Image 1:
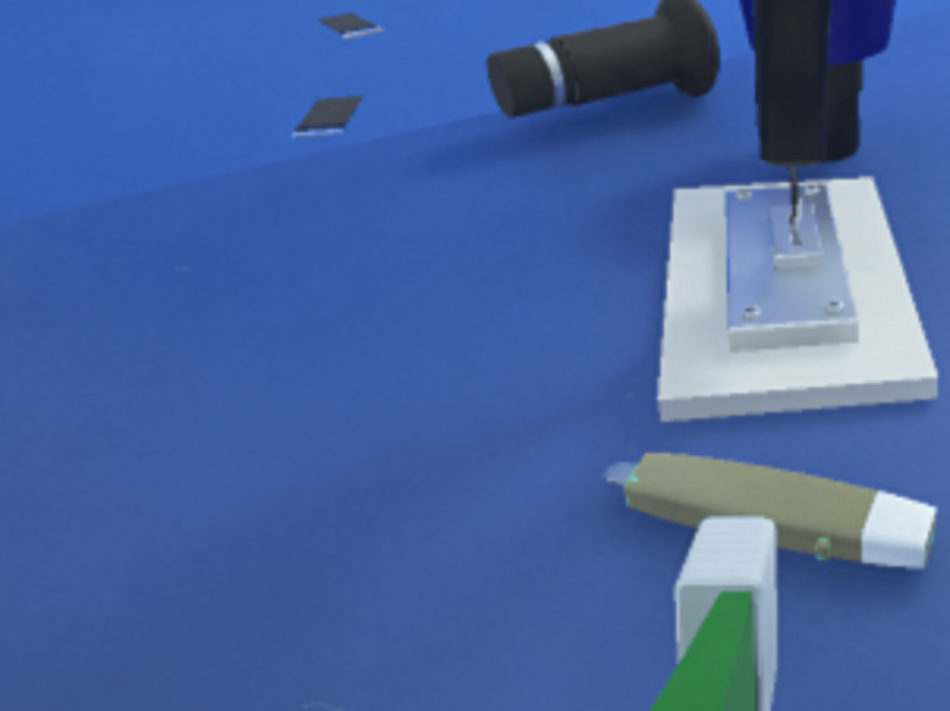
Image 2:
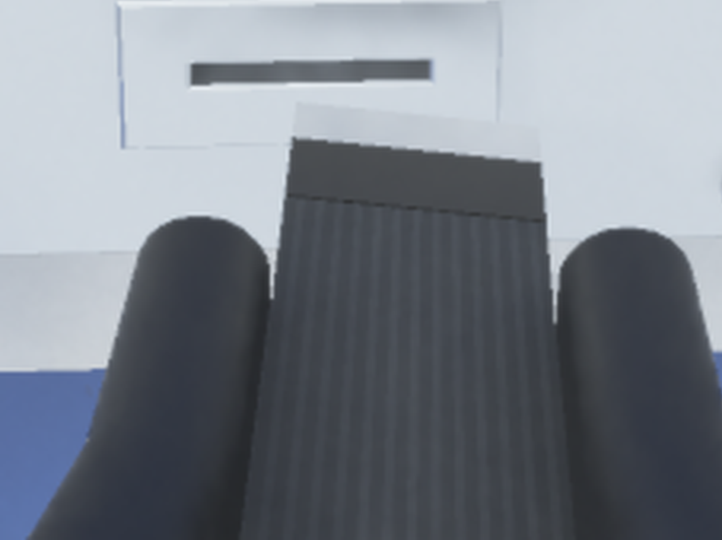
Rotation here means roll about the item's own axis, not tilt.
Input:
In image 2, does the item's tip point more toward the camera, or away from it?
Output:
away
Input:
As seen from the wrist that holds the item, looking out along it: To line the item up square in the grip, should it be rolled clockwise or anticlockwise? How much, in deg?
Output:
anticlockwise, 5°
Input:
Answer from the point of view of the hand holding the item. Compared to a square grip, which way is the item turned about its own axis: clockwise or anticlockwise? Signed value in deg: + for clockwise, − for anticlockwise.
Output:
5
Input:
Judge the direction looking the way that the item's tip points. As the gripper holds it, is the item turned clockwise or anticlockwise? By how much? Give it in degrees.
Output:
clockwise, 5°
